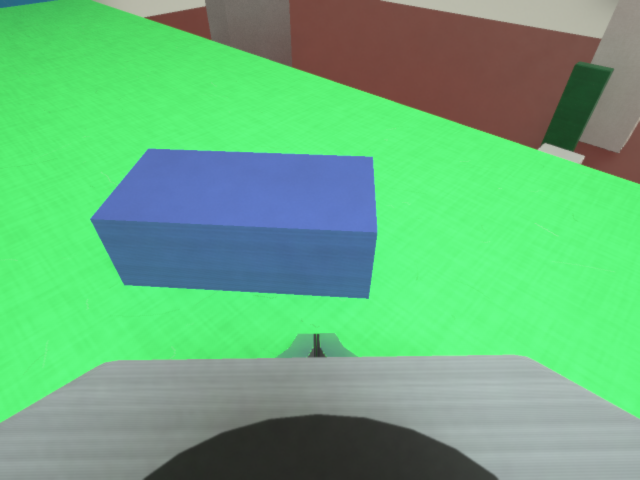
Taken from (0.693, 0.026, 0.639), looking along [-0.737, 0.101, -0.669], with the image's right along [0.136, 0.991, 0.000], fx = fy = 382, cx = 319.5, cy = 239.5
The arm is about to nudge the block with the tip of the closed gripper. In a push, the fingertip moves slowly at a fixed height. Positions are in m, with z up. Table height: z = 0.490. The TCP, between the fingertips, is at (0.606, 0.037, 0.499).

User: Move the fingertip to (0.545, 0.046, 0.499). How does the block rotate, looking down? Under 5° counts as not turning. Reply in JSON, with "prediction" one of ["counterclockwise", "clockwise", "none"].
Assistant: {"prediction": "counterclockwise"}

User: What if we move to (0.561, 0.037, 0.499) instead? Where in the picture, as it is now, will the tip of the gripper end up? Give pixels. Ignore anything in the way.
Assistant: (305, 270)

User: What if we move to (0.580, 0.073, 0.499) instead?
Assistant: (385, 291)
